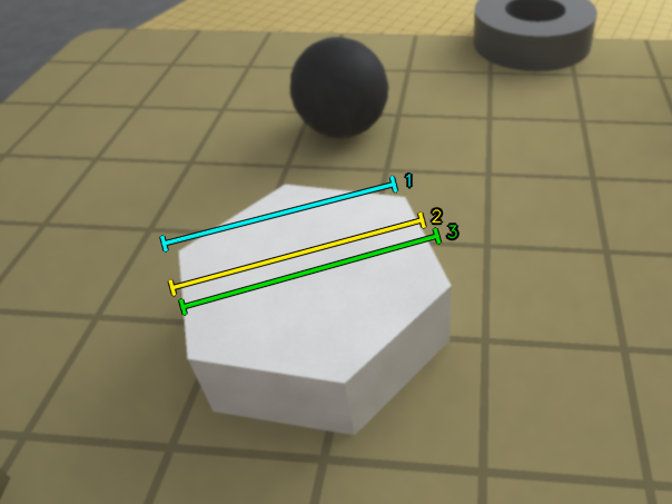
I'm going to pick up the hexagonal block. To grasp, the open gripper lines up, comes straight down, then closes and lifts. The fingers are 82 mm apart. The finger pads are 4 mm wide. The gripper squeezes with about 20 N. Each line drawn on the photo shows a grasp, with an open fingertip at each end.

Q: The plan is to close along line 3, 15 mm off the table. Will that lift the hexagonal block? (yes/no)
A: yes
